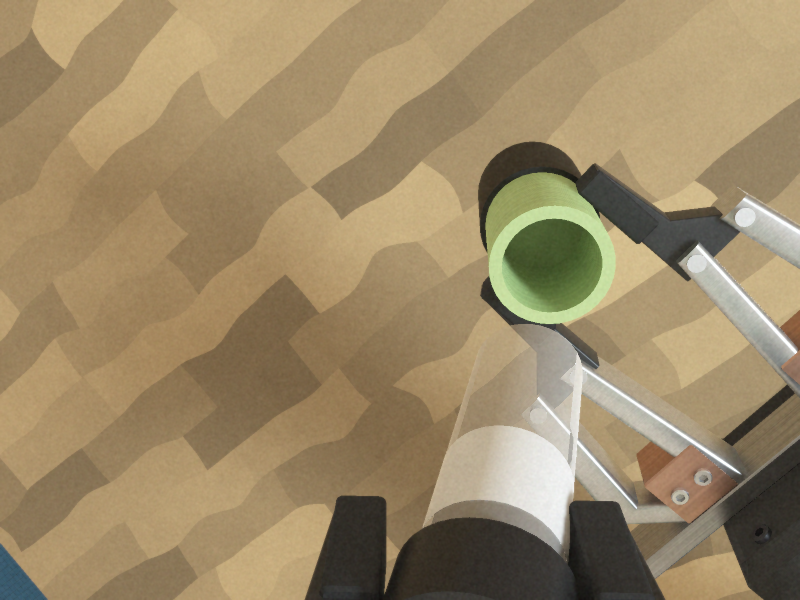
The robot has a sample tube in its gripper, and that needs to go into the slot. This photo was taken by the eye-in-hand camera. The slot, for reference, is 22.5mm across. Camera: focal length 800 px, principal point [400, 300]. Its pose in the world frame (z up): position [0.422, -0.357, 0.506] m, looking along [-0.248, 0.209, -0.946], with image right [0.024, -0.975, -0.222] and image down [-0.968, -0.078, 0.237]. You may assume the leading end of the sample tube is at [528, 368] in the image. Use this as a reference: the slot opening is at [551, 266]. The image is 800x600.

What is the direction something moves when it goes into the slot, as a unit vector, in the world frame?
[0.14, 0.15, -0.98]

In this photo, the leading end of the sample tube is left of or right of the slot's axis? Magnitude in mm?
Left, 9.3 mm

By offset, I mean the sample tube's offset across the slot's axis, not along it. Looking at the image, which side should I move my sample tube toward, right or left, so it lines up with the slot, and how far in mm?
Right, 9.3 mm

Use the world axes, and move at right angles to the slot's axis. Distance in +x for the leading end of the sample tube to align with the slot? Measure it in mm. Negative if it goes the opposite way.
+10.1

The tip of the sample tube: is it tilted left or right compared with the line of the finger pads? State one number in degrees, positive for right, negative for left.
+12

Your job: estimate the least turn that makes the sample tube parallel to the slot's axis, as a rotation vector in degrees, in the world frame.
[9, 4, 2]

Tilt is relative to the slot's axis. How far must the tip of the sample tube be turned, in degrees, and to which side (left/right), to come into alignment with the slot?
10 degrees, left

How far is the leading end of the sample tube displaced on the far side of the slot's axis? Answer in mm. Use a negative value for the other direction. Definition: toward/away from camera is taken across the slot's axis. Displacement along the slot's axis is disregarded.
+7.9

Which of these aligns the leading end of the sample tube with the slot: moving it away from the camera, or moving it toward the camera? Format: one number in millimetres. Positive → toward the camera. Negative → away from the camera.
+7.9

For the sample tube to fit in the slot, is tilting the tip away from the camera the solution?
Yes

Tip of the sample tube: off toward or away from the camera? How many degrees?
Toward, 2°

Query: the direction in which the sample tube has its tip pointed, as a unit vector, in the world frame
[0.21, -0.02, -0.98]
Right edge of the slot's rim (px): [601, 255]
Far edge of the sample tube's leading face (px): [538, 408]
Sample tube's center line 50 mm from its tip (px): [493, 549]
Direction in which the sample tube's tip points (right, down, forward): [0.24, -0.44, 0.87]
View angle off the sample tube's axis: 31°
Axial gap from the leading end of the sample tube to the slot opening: 31.4 mm
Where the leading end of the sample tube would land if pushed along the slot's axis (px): [518, 306]
